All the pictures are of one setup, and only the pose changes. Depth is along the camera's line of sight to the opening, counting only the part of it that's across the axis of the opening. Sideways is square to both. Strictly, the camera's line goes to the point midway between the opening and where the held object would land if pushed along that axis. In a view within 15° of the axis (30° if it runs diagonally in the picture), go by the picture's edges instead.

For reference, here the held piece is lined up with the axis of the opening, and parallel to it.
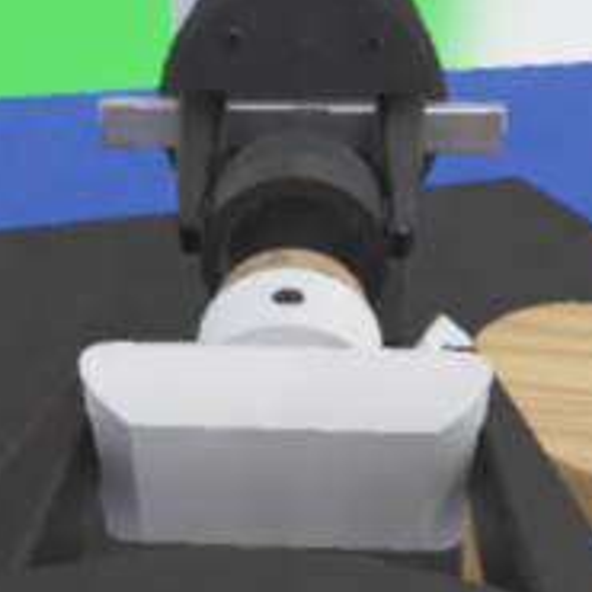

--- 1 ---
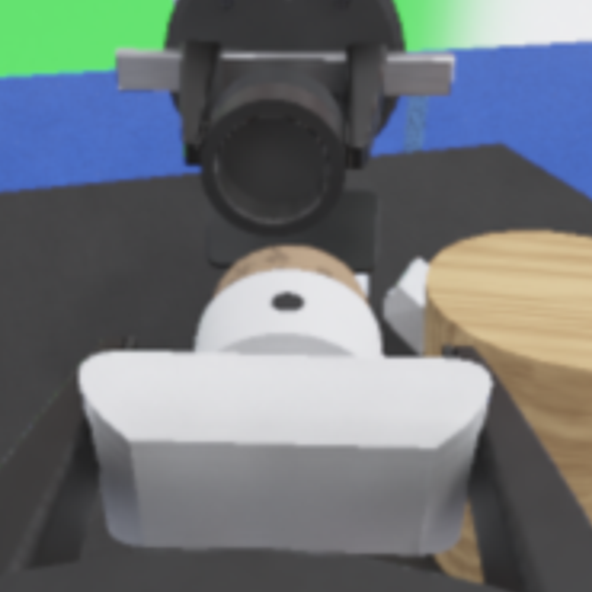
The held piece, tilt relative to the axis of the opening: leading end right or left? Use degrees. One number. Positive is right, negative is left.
0
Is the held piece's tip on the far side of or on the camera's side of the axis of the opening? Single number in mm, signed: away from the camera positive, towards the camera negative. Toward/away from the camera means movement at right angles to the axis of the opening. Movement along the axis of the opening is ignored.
-5
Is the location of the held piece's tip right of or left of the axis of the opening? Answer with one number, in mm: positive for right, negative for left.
6
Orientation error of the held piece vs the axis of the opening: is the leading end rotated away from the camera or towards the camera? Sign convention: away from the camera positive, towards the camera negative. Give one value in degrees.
-3
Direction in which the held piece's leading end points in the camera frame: [0.03, -0.61, 0.79]

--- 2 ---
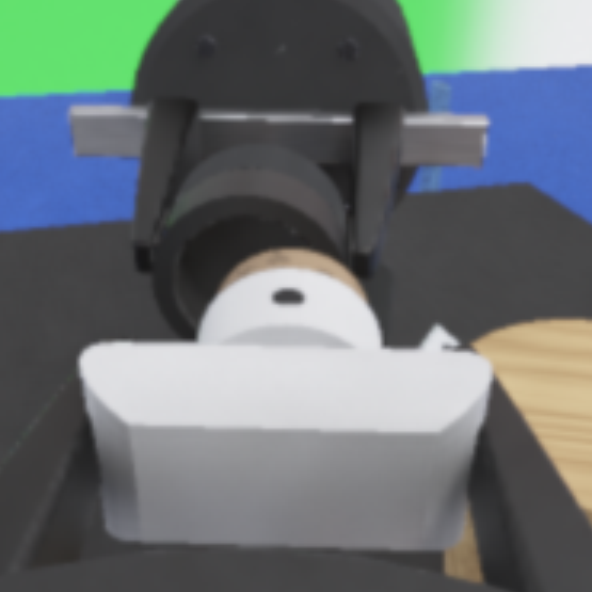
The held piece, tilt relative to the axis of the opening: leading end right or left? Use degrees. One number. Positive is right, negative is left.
-1
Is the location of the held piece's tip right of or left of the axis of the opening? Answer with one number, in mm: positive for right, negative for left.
8
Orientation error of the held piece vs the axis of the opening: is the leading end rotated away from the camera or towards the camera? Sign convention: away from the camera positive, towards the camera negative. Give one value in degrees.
0
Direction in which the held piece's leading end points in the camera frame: [0.04, -0.55, 0.83]

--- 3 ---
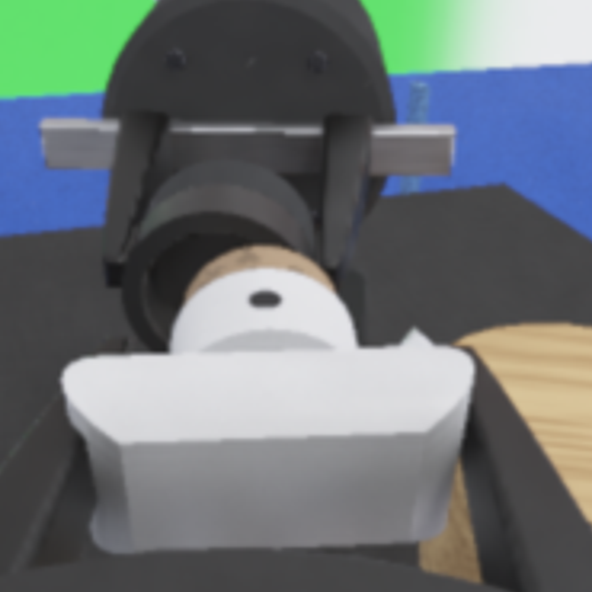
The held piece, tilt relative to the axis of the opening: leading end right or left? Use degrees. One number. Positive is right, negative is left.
-6
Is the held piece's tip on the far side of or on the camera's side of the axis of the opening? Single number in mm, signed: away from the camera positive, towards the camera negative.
-5
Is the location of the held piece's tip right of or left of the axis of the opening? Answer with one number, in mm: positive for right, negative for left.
8
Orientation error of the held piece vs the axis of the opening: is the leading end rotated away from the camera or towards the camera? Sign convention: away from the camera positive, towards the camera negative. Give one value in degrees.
-2
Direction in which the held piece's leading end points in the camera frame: [-0.06, -0.59, 0.81]

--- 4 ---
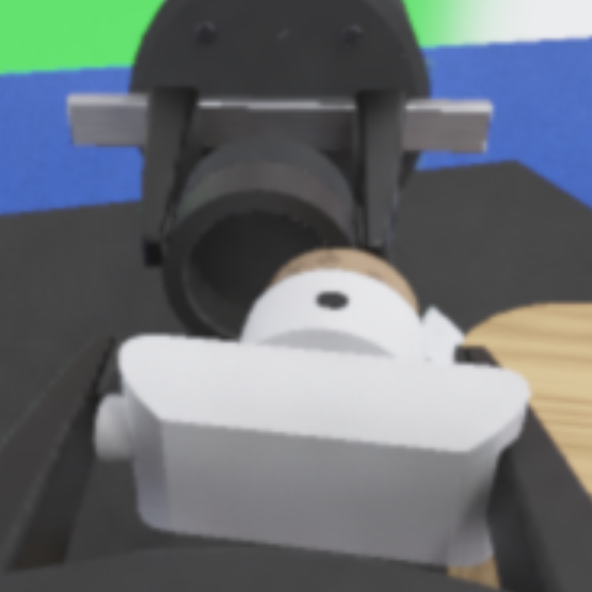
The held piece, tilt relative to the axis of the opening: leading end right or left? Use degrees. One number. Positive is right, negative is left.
7
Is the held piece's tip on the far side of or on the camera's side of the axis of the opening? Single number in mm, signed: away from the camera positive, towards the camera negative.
0
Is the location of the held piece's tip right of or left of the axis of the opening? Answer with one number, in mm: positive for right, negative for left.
14
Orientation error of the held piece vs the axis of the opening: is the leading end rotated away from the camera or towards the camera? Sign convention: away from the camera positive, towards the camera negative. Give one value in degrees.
0
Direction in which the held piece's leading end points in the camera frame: [0.16, -0.57, 0.80]

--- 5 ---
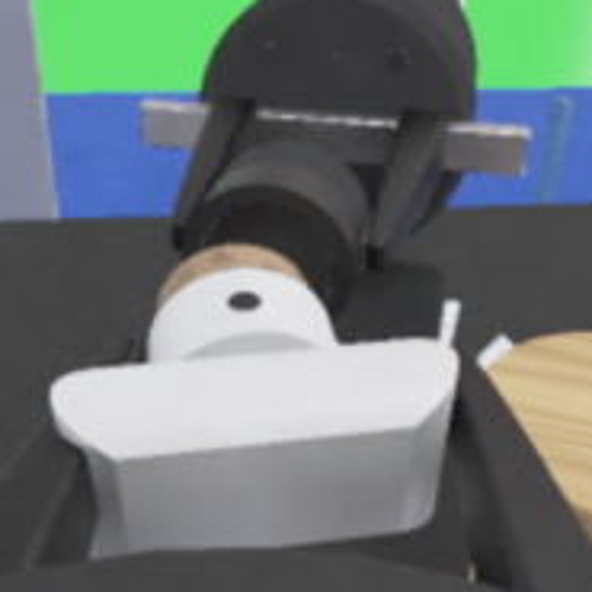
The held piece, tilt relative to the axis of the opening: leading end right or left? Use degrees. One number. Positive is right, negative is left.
-21
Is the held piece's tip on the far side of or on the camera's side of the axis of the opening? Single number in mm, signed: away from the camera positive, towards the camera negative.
-5
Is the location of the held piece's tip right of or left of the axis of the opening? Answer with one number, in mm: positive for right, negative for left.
-2
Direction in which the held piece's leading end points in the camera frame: [-0.16, -0.61, 0.78]
